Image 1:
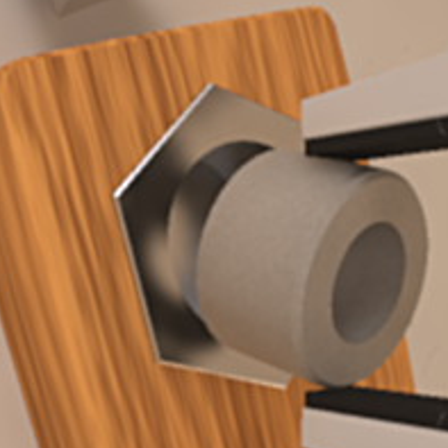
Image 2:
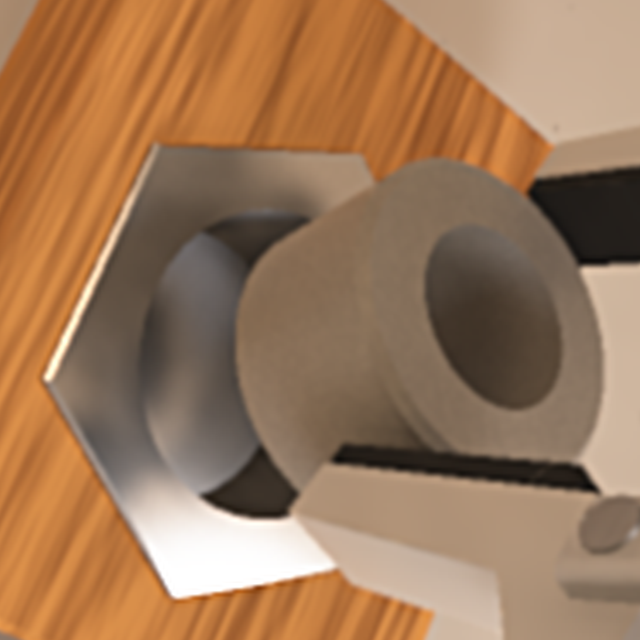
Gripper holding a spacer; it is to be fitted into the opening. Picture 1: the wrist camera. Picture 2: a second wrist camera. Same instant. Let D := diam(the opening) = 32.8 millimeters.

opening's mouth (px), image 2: [274, 365]
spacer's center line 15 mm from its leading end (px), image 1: [349, 276]
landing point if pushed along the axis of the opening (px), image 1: [233, 253]
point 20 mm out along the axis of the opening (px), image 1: [335, 234]
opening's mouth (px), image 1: [251, 239]
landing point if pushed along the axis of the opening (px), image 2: [308, 374]
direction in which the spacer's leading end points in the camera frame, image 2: [-0.53, 0.30, 0.79]

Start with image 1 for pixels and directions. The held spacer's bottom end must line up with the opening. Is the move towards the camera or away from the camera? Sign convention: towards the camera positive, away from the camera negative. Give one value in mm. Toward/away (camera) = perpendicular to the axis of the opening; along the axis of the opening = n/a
-3.9

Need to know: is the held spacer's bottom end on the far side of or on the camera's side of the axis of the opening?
camera's side
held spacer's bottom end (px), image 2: [366, 375]
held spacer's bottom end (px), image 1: [271, 252]
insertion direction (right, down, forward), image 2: [-0.51, 0.00, 0.86]

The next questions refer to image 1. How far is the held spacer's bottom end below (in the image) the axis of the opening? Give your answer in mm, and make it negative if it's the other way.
2.2

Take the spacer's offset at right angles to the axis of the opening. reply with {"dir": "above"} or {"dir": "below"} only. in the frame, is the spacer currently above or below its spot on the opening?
{"dir": "below"}
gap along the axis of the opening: 9.8 mm
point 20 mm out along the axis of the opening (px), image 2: [399, 367]

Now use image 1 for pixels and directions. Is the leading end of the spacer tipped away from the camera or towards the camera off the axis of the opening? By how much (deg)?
towards, 10°

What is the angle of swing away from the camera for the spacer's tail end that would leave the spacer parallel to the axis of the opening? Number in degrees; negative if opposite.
-10

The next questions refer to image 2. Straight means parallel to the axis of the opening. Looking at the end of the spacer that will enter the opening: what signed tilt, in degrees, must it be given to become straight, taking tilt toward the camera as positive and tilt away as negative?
-2°

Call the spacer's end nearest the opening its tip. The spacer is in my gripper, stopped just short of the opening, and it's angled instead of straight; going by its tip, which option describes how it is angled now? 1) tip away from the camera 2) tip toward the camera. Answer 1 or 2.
2
